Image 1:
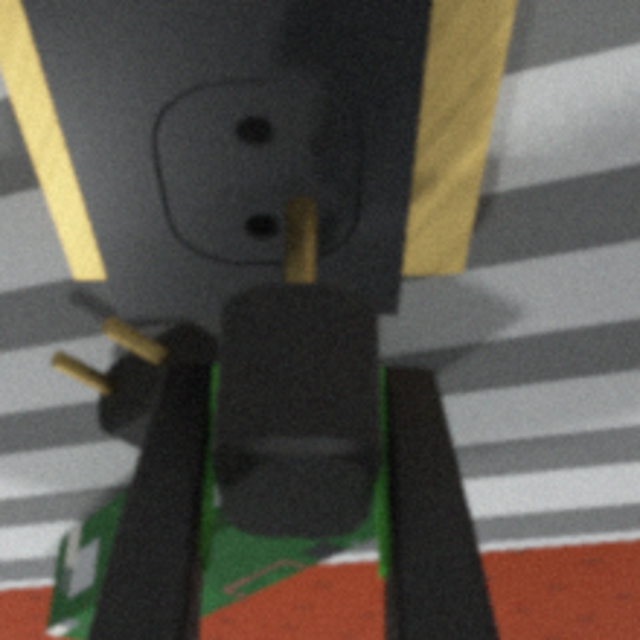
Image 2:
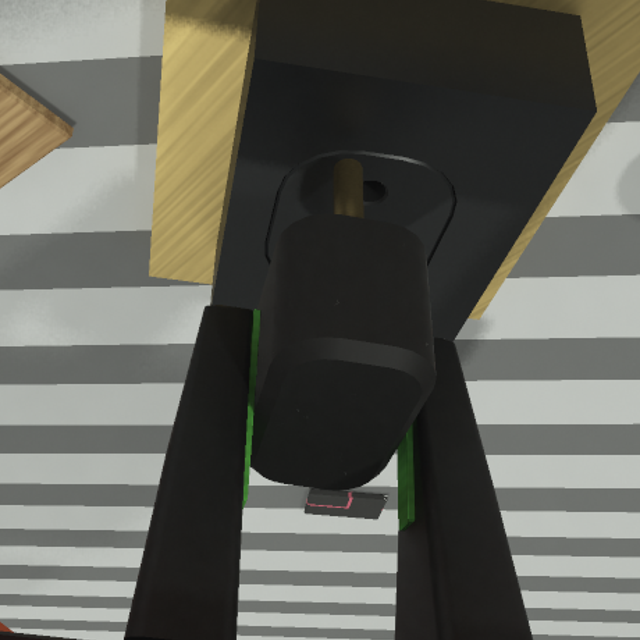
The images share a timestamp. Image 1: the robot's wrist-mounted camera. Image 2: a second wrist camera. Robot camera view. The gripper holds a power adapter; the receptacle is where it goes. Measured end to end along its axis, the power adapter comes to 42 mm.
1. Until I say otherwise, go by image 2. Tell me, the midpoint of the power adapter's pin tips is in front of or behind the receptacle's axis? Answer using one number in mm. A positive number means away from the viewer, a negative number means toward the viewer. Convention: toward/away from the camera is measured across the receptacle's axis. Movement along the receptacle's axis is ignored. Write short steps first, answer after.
Image 2: tip at (332, 212), receptacle at (356, 230)
Image 1: tip at (300, 242), receptacle at (259, 182)
Let g be the gap along the axis, d the offset away from image 2's camera, and s the offset to the right in image 2
s ≈ -4.0 mm
In image 2 it looks -2.9 mm out along the axis: 0.77 g + 0.64 d + 0.01 s = -2.9
In image 1 it looks 8.4 mm out along the axis: 0.71 g - 0.67 d + 0.22 s = 8.4
Solving: g = 4.1 mm, d = -9.5 mm
So: -9.5
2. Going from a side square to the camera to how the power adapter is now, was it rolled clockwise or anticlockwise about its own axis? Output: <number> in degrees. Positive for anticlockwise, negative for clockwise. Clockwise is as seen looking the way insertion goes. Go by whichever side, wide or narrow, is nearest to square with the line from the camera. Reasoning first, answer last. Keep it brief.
Across its tip, its midline runs from (319, 210) to (344, 214)
Square to the camera, that would run from (319, 212) to (345, 212)
So it's rolled about 14° clockwise
So: -14
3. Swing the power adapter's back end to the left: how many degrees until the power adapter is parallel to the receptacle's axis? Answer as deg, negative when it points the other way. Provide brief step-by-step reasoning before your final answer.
Tip at (332, 212)
30 mm back along its center line: (332, 361)
If it were straight, that would be at (328, 373)
The difference has a component of 4.0 px to the right
At about 7.03 px/mm, that's 4.0 / 7.03 = 0.6 mm
Its back end leans asin(0.6 / 30) = 1° that way, so its tip points to the left
So: +1
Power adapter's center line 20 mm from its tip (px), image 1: (298, 358)
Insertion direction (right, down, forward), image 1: [0.06, -0.87, 0.49]
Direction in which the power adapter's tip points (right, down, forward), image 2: [0.05, -0.82, 0.58]
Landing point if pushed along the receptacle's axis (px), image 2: (332, 192)
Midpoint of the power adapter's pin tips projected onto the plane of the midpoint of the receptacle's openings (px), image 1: (300, 221)
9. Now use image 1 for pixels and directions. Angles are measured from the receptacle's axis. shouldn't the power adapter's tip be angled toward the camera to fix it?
no
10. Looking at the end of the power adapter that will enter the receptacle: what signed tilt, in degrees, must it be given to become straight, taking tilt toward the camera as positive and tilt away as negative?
-6°
